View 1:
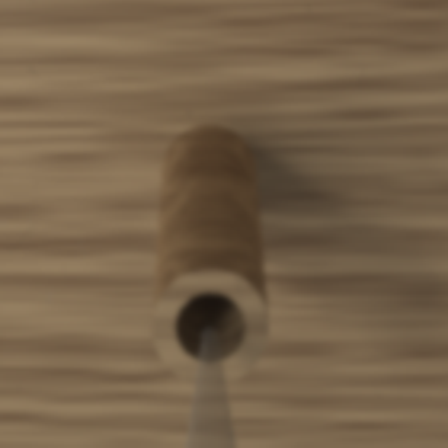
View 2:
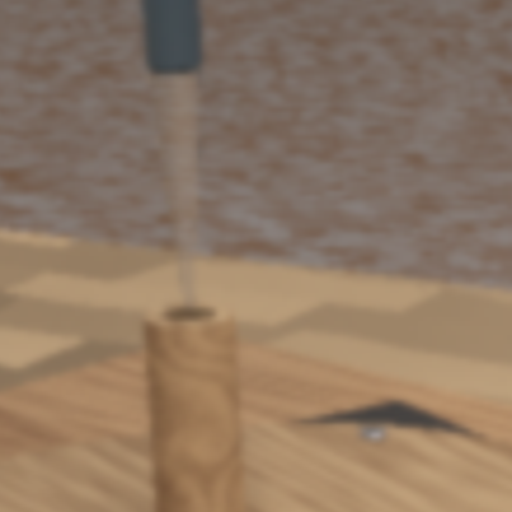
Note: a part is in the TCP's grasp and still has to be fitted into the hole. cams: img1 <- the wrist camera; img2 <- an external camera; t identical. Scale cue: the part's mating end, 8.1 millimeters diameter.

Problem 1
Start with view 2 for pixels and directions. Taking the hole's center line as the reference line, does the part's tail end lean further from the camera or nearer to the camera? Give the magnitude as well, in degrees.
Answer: 0°

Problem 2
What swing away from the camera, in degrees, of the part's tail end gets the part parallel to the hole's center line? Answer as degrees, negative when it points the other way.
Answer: 0
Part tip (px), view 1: (210, 334)
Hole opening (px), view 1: (210, 327)
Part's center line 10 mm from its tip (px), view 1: (210, 385)
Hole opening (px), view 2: (189, 314)
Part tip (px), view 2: (188, 305)
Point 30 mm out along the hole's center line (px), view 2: (177, 122)
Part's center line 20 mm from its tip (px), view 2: (181, 178)
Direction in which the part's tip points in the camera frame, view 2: [0.03, 0.94, 0.33]
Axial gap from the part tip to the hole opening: 1 mm
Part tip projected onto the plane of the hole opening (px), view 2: (189, 314)
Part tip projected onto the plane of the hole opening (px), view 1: (210, 327)

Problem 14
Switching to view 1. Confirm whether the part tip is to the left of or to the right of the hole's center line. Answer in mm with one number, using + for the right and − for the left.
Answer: 0
